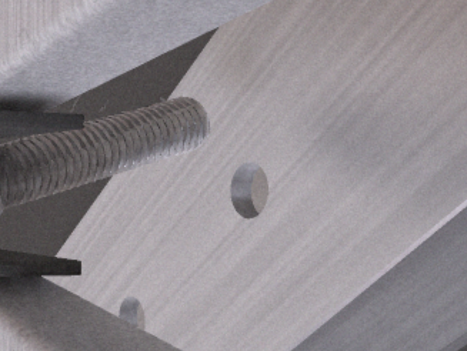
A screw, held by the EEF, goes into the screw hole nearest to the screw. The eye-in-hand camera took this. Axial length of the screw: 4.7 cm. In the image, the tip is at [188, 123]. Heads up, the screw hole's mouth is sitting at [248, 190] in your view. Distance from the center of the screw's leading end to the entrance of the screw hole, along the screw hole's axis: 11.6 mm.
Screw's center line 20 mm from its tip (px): [87, 152]
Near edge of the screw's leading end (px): [210, 121]
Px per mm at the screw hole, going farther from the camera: 4.6
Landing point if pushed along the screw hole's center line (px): [256, 126]
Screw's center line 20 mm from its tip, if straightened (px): [61, 118]

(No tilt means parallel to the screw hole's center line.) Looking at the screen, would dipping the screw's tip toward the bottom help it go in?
Yes

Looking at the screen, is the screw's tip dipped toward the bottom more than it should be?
No

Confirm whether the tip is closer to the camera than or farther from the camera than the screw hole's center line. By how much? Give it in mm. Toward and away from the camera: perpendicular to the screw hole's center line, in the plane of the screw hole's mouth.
0.9 mm closer

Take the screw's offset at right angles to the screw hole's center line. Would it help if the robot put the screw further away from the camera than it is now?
Yes

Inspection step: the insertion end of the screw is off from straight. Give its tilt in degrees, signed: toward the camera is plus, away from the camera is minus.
-15°

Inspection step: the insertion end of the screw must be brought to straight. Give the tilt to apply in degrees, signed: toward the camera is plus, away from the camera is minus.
15°

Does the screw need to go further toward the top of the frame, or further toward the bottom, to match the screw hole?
Further toward the bottom
